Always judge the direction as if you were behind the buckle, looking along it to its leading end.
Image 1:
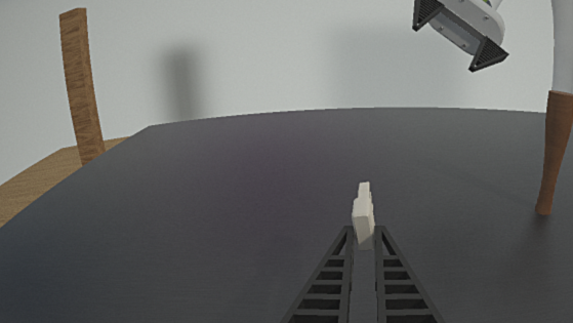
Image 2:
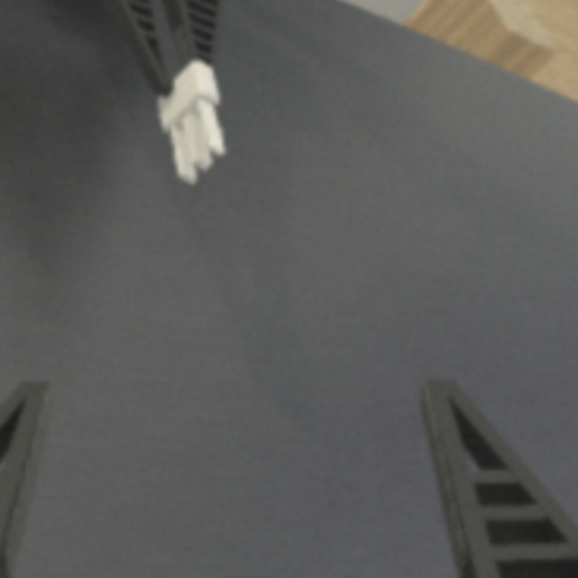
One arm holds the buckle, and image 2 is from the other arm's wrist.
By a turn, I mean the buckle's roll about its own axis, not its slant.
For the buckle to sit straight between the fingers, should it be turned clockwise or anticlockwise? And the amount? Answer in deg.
8° clockwise
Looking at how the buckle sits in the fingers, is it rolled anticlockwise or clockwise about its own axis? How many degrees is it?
8° anticlockwise
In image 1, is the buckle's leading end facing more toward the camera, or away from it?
away
